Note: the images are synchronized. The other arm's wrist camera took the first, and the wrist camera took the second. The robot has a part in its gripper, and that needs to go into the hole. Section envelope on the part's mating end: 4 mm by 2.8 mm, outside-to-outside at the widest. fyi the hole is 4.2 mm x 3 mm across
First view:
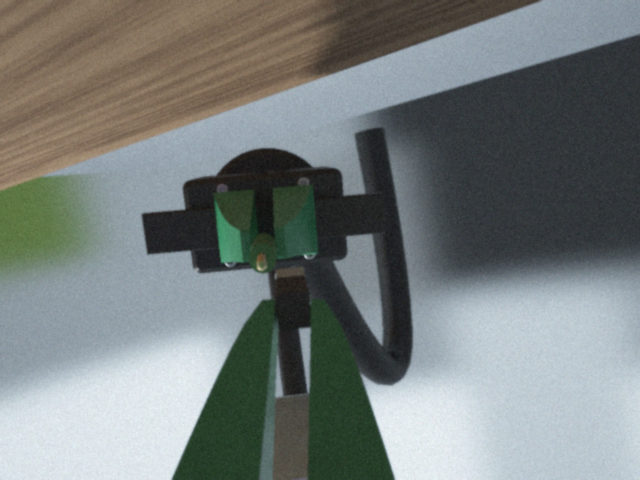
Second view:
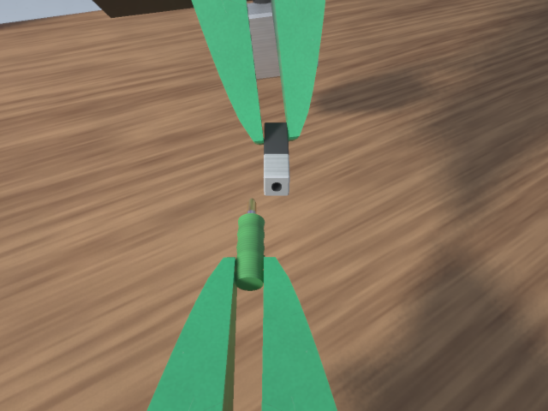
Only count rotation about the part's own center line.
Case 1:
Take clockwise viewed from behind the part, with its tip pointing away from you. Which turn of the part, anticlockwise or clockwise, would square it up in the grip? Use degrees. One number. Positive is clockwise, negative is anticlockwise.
0
